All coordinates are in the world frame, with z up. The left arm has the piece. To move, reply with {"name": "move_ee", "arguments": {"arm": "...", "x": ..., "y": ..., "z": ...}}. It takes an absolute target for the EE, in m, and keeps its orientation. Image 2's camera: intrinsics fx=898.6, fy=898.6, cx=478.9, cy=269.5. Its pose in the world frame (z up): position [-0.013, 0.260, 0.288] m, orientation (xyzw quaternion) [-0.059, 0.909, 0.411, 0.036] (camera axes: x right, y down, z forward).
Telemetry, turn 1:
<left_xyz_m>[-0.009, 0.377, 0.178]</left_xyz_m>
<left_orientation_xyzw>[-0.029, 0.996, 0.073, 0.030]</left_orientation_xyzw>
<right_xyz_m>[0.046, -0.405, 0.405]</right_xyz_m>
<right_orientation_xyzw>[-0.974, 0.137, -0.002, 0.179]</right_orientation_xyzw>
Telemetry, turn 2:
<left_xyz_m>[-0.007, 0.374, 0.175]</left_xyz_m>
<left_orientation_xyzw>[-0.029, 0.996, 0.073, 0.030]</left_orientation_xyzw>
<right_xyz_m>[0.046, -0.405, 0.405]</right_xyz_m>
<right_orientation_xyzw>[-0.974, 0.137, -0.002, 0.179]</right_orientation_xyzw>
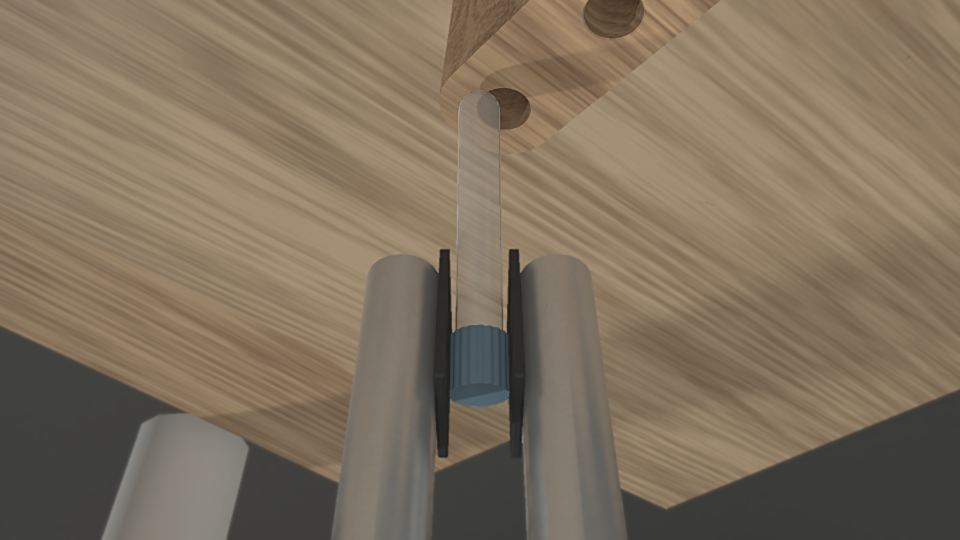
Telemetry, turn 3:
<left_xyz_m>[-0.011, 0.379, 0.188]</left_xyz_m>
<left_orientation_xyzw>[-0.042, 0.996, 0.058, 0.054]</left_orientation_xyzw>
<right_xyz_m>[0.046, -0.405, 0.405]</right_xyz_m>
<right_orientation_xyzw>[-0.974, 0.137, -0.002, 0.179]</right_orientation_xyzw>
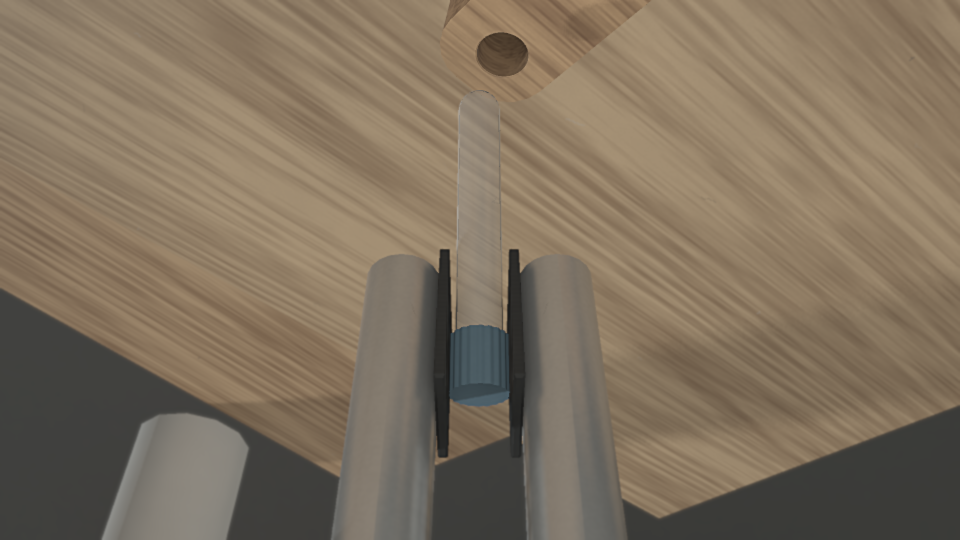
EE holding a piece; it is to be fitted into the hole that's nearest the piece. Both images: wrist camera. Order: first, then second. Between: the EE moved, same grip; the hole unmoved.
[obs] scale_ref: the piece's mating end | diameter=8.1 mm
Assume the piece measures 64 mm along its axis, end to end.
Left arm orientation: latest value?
[-0.042, 0.996, 0.058, 0.054]
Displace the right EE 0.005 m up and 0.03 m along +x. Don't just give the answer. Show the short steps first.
Now at [0.046, -0.405, 0.405]
Move by [0.030, 0.000, 0.005]
x: 0.046 + 0.030 = 0.076
y: -0.405 + 0.000 = -0.405
z: 0.405 + 0.005 = 0.410
=> {"name": "move_ee", "arguments": {"arm": "right", "x": 0.076, "y": -0.405, "z": 0.410}}
